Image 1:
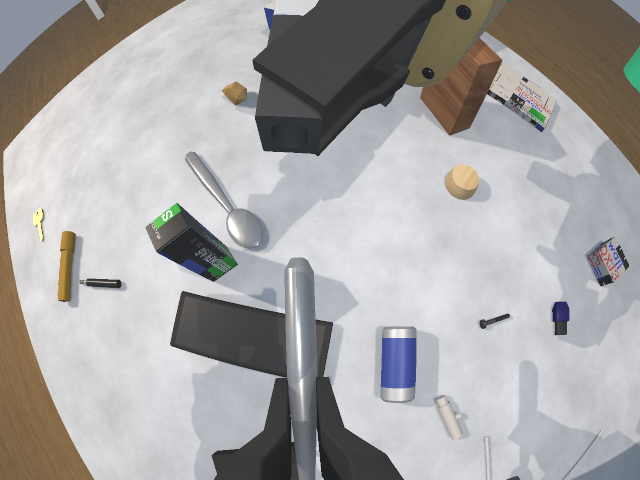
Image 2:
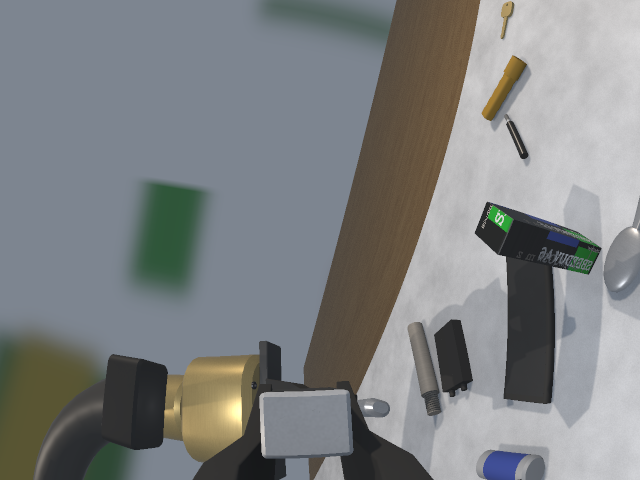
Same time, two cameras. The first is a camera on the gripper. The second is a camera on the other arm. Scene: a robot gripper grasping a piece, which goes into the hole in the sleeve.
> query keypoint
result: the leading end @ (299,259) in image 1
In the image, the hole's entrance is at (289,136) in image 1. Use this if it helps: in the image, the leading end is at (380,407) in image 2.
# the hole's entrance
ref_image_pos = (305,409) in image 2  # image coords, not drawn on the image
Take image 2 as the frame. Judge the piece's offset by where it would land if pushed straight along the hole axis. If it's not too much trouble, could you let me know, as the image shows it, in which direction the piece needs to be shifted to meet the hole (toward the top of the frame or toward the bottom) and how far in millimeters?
Toward the top of the frame, 3 mm
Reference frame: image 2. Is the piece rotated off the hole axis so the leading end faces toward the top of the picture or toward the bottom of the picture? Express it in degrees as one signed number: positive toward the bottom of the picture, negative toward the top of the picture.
-4.9
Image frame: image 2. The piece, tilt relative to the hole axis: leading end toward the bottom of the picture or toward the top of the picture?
up
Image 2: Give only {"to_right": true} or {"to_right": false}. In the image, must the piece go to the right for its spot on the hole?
{"to_right": false}
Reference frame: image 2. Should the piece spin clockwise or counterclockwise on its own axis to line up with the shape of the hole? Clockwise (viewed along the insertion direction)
clockwise
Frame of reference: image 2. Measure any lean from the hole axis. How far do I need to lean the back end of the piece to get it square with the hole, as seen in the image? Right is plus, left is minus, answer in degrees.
8.0°
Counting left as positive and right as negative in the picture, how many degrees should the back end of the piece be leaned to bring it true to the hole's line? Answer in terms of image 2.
-8.0°
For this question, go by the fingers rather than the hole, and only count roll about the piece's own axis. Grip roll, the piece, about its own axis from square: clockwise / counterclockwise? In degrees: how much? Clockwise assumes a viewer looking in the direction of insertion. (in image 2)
counterclockwise, 22.3°
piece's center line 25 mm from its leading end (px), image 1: (301,332)
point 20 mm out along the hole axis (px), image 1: (283,210)
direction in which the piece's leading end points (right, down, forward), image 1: [-0.04, -0.96, 0.28]
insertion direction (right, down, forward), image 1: [0.05, -0.99, 0.15]
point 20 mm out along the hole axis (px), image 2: (305,405)
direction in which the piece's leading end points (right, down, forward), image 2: [0.19, -0.50, -0.85]
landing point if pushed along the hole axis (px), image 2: (398,412)
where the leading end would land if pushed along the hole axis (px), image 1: (304,179)
